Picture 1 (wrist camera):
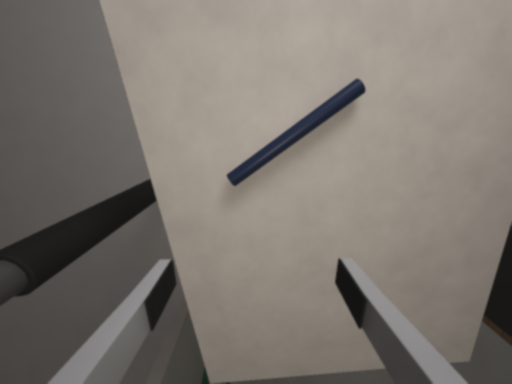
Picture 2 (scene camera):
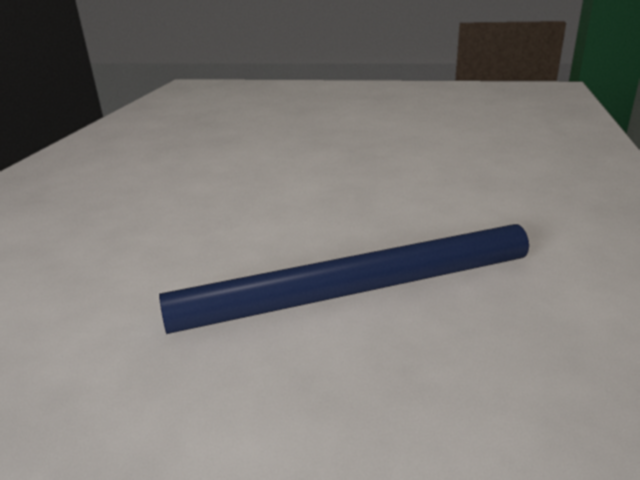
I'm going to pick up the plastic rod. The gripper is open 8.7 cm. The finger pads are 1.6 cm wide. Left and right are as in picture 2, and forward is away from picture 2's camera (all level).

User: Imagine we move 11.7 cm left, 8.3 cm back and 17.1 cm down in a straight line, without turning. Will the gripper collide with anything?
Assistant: No.
